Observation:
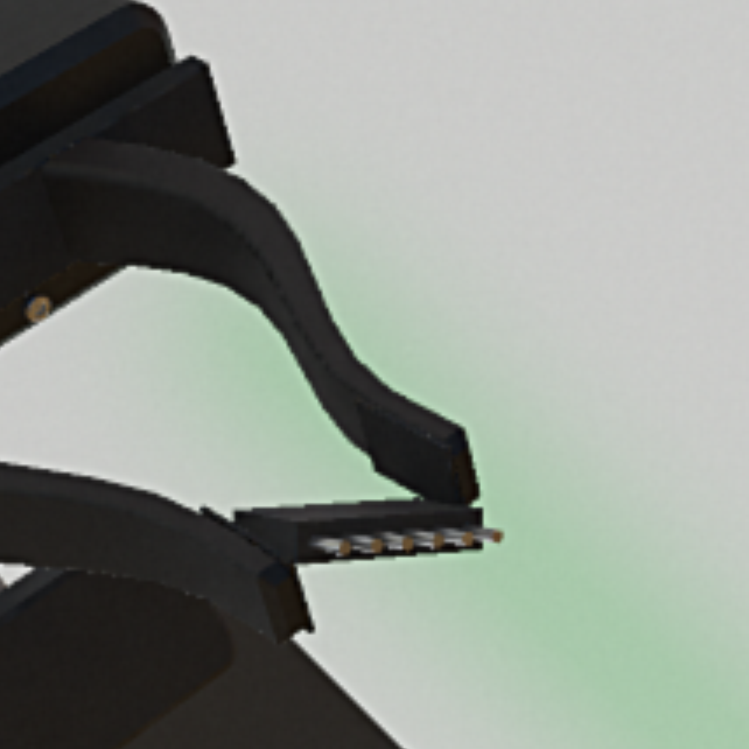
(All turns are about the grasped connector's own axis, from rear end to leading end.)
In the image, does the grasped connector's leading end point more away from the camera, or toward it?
toward

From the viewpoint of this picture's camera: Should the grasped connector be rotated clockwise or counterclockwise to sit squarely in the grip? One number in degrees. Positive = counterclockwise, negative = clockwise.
+29
